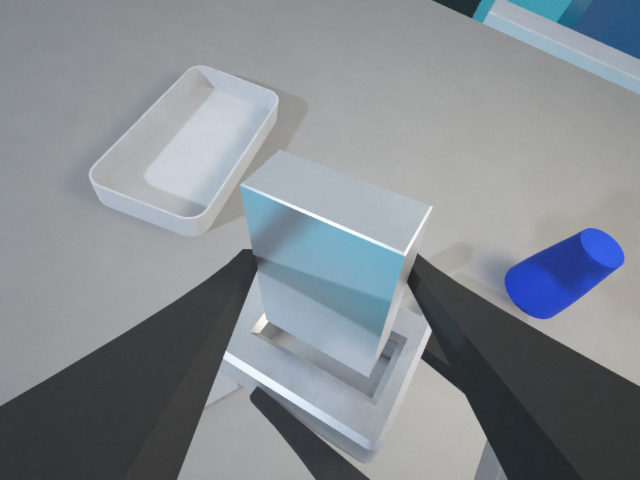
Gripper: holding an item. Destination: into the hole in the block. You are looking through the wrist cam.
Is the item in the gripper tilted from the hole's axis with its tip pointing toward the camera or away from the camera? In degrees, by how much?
0.2° away
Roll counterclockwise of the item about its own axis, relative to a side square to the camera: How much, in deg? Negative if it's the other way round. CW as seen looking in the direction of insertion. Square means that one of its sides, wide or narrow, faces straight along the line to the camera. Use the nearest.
-26.7
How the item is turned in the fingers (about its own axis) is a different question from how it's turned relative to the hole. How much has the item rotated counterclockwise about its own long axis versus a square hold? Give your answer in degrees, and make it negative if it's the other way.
-30.1
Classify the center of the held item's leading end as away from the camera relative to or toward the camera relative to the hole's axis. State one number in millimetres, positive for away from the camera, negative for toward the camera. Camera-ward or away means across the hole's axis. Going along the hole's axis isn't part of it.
-2.5
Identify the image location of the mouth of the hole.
(328, 335)
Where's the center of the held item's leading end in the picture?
(326, 329)
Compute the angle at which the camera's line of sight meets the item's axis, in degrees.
27.5
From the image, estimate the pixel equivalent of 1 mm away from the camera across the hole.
2.9
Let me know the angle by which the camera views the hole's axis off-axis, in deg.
26.9
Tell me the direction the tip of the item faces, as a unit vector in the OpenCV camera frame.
[-0.01, 0.66, 0.75]
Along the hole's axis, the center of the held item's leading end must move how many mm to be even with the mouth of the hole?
8.6 mm
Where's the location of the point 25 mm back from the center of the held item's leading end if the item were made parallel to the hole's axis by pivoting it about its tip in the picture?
(329, 279)
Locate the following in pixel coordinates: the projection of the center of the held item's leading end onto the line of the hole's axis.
(329, 321)
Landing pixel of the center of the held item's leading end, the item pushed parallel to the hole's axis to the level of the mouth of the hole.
(325, 342)
